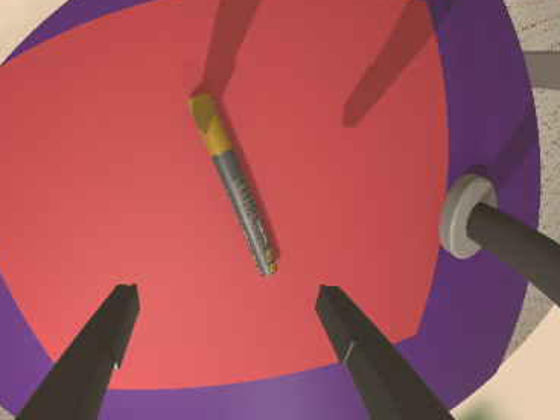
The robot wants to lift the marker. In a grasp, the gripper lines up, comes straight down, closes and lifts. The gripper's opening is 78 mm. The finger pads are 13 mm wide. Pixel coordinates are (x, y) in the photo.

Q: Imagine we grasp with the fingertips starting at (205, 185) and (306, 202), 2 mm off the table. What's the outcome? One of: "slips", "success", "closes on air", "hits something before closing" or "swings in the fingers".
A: success
